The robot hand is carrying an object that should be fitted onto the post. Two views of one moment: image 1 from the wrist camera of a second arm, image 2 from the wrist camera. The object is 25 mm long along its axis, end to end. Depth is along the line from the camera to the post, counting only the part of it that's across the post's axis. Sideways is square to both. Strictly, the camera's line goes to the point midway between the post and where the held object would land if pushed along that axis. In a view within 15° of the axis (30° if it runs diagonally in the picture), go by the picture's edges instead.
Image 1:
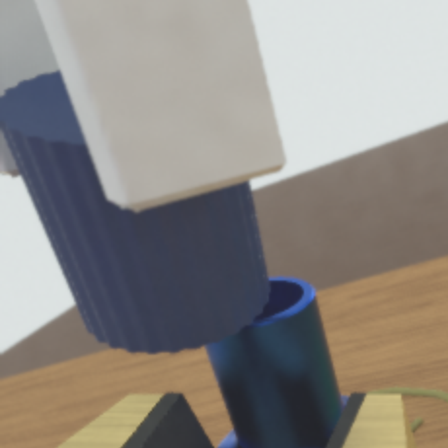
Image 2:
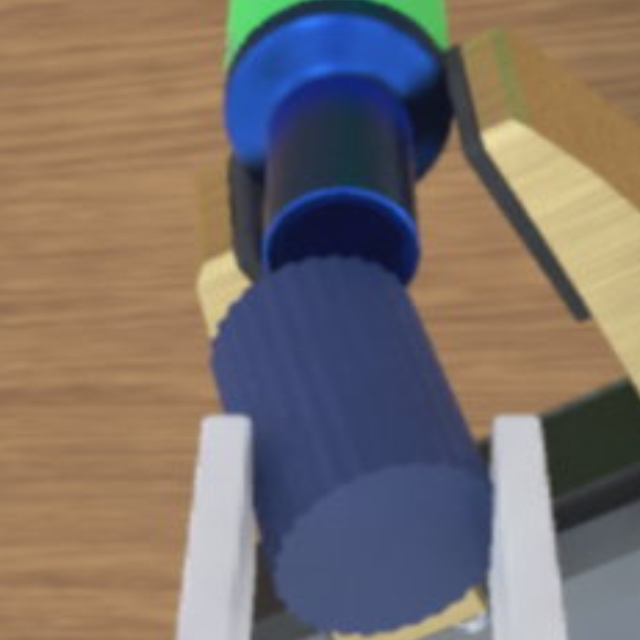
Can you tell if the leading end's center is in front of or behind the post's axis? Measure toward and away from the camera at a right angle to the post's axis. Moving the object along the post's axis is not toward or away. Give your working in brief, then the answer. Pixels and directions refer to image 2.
Image 2: leading end at (314, 340), post at (342, 255)
Image 1: leading end at (182, 299), post at (255, 300)
Let g be the gap along the axis, d the offset away from image 2's camera, and s the offset to the right in image 2
s ≈ -2.5 mm
In image 2 it looks 7.3 mm out along the axis: 0.58 g + 0.81 d + 0.01 s = 7.3
In image 1 it looks 2.1 mm out along the axis: 0.91 g - 0.2 d - 0.37 s = 2.1
Solving: g = 2.8 mm, d = 7.0 mm
Answer: behind
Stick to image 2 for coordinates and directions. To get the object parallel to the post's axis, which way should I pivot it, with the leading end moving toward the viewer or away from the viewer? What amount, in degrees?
away, 4 degrees
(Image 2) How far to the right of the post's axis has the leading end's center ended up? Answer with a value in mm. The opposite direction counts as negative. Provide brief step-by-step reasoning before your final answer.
Leading end at (314, 340), post at (342, 255)
Gap along the axis ≈ 2.8 mm
Pushed straight on, it lands at (314, 320)
Its miss has a component of 28.5 px to the left
Scale that way ≈ 11.4 px/mm
Offset = 28.5 / 11.4 = 2.5 mm
Answer: -2.5
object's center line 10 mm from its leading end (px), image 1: (161, 229)
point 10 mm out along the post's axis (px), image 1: (234, 227)
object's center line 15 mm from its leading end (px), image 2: (358, 461)
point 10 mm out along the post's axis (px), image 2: (343, 327)
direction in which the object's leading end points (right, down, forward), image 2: [-0.26, -0.55, 0.80]
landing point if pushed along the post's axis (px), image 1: (189, 319)
